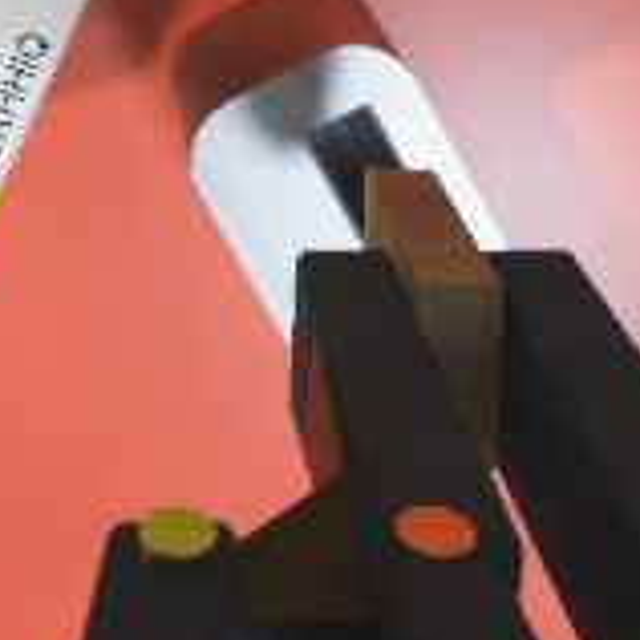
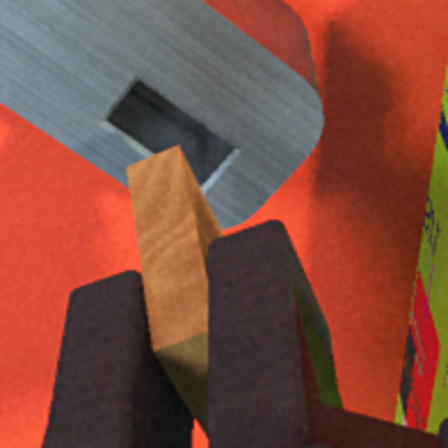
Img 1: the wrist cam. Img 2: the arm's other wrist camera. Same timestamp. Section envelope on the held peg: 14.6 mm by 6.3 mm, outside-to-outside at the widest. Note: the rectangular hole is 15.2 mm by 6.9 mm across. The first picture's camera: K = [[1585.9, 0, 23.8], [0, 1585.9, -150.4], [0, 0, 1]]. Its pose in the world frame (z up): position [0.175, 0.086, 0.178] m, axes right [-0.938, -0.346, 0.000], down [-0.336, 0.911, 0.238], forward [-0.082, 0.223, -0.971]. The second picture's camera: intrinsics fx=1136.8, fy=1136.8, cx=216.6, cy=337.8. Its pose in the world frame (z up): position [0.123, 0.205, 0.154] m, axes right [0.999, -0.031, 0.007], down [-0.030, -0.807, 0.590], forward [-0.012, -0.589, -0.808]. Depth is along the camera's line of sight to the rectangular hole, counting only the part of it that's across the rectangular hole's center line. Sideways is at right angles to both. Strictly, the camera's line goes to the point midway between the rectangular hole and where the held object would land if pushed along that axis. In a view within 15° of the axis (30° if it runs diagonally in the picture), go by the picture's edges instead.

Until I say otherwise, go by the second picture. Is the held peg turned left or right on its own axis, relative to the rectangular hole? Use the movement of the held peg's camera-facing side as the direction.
right
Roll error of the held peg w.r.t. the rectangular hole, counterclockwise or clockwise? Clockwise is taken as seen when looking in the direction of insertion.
clockwise
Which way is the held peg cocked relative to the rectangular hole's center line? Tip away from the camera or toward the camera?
toward
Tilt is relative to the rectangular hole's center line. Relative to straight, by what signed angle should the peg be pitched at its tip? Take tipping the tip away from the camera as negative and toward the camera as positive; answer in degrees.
-6°
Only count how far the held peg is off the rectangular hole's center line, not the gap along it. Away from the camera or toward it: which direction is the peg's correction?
Toward the camera.
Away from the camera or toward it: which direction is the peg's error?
Away from the camera.
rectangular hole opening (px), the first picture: (370, 181)
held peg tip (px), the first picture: (397, 242)
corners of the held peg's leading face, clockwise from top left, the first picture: (365, 166), (433, 168), (429, 317), (361, 315)
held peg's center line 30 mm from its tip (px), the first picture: (456, 374)
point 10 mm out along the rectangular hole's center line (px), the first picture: (391, 226)
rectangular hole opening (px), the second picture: (170, 136)
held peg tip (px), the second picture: (178, 204)
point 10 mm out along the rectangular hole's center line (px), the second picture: (168, 174)
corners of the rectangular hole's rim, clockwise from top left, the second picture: (137, 81), (235, 150), (201, 189), (105, 122)
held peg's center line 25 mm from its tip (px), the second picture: (207, 351)
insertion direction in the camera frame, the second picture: [-0.01, -0.59, 0.81]
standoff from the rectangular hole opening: 0.016 m
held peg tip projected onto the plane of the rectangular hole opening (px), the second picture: (180, 142)
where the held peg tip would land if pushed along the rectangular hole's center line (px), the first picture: (363, 171)
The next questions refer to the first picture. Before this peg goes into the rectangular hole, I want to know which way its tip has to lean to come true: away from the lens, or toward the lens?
Toward the lens
